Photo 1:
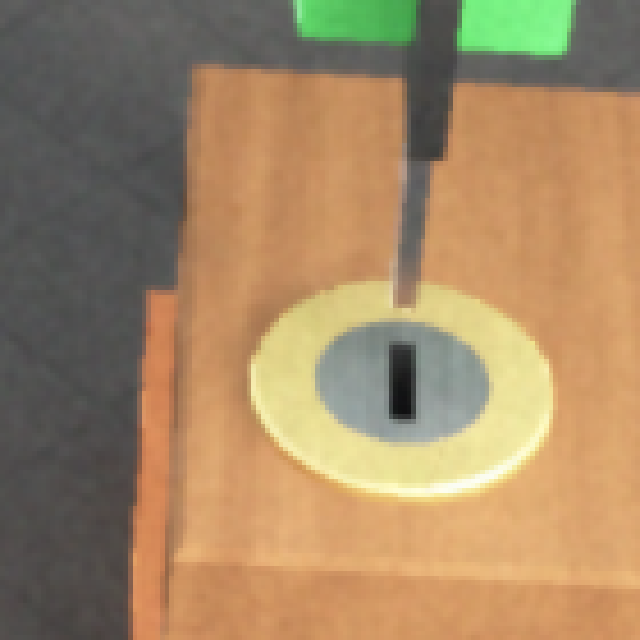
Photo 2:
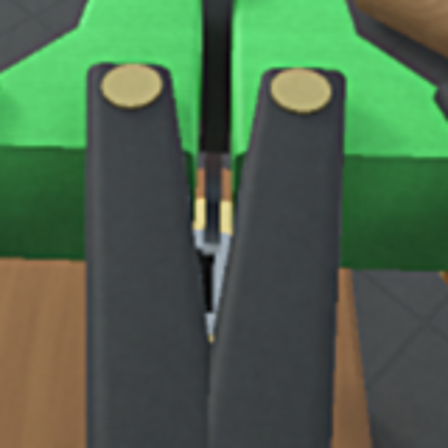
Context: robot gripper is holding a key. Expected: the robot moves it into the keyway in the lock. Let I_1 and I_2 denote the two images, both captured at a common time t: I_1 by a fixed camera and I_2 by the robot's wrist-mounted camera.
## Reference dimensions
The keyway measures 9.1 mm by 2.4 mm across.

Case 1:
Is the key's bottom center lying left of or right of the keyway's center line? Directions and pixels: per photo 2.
Right

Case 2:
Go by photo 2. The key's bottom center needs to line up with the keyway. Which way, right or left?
Left

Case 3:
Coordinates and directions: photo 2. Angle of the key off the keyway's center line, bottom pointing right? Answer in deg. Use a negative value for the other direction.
-0.1

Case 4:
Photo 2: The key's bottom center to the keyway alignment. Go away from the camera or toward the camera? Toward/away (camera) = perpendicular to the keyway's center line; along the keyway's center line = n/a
Away

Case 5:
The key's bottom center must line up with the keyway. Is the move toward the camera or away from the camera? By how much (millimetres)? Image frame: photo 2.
Away, 1.5 mm

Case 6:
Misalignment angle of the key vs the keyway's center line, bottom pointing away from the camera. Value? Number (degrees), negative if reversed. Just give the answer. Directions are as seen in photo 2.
-0.5
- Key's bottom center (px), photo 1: (401, 298)
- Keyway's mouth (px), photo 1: (402, 382)
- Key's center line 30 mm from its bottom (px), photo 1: (431, 21)
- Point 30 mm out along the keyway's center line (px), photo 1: (433, 109)
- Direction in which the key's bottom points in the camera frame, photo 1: [-0.08, 0.69, 0.72]
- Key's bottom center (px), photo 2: (211, 243)
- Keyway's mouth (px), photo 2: (205, 279)
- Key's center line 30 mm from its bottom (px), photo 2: (216, 42)
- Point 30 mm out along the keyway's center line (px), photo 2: (208, 92)
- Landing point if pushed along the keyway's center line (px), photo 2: (210, 290)
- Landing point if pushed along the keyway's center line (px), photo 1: (393, 369)
